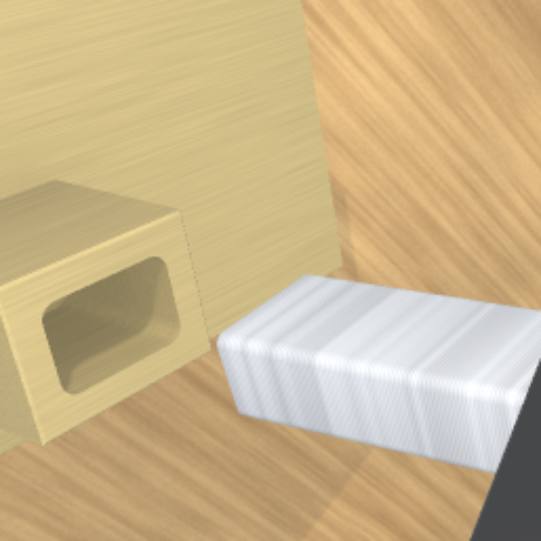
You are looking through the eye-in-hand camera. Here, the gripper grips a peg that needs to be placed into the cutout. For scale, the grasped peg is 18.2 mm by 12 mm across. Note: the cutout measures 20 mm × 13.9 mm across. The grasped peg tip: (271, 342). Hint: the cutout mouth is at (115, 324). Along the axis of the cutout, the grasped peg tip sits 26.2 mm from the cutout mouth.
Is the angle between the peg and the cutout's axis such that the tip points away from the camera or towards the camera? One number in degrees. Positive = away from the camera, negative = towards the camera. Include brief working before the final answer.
Tip at (271, 342)
30 mm back along its center line: (465, 379)
If it were straight, that would be at (457, 397)
The difference has a component of 2.3 px away from the camera
At about 4.77 px/mm, that's 2.3 / 4.77 = 0.5 mm
Its tail end leans asin(0.5 / 30) = 1° that way, so its tip points towards the camera
So: -1
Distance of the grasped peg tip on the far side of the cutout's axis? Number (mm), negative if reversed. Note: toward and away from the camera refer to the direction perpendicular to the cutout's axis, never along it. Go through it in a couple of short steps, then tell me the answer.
Tip at (271, 342), cutout at (115, 324)
Gap along the axis ≈ 26.2 mm
Pushed straight in, it lands at (135, 301)
Its miss has a component of 11.0 px away from the camera
Scale that way ≈ 5.96 px/mm
Offset = 11.0 / 5.96 = 1.8 mm
So: 1.8
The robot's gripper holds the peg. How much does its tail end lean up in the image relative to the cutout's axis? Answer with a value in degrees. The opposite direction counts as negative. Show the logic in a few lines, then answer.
Tip at (271, 342)
30 mm back along its center line: (465, 379)
If it were straight, that would be at (457, 397)
The difference has a component of 19.9 px up in the image
At about 8.57 px/mm, that's 19.9 / 8.57 = 2.3 mm
Its tail end leans asin(2.3 / 30) = 4° that way, so its tip points down in the image
So: 4
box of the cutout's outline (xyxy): [37, 251, 183, 400]
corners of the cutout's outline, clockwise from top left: (37, 308), (163, 251), (183, 337), (65, 400)
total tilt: 5°
